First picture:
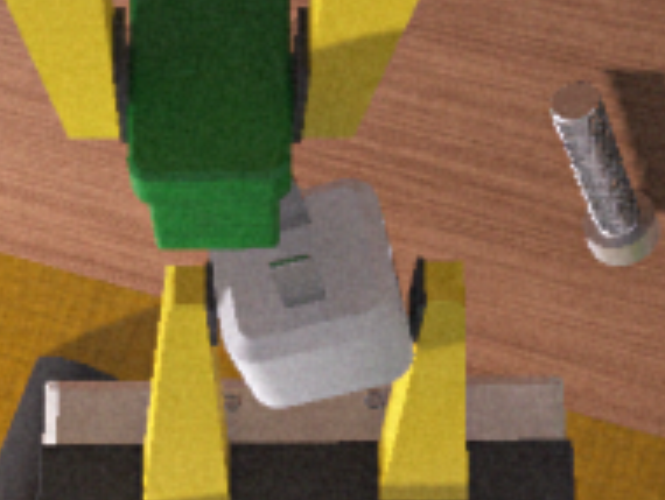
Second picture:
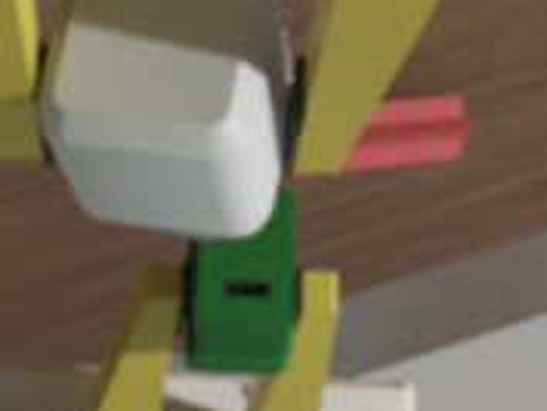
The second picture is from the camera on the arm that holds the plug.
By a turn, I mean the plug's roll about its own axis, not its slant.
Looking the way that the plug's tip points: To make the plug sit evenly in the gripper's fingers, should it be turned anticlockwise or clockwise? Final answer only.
anticlockwise
